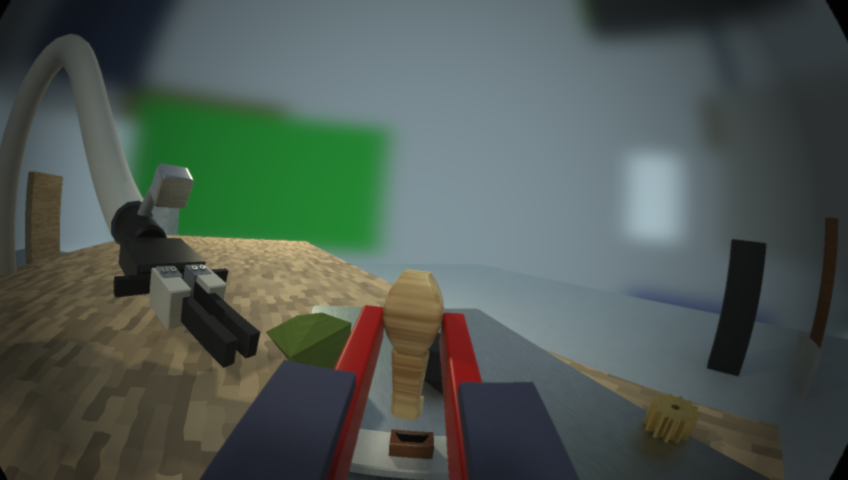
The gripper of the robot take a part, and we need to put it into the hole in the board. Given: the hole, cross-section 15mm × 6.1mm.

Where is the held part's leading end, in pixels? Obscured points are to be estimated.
(404, 415)
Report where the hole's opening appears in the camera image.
(412, 437)
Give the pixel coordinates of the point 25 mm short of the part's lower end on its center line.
(409, 368)
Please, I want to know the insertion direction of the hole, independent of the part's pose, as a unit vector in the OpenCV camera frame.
[-0.09, 0.99, 0.06]
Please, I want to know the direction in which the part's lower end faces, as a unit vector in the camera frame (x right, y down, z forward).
[-0.09, 0.99, 0.06]
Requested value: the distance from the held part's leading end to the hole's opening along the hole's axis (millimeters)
13 mm
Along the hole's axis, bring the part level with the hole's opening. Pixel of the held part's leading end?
(402, 436)
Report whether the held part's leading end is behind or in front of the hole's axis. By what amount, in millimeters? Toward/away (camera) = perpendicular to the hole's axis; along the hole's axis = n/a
0 mm
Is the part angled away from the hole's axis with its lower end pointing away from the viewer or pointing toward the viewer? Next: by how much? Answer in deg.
0 deg
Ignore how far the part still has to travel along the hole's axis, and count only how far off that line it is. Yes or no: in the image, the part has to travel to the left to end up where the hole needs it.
No
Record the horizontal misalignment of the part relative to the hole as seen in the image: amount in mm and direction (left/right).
4 mm left
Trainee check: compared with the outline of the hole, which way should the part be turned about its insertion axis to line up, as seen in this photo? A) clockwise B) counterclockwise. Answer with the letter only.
B
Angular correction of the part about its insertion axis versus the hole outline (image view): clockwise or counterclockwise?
counterclockwise
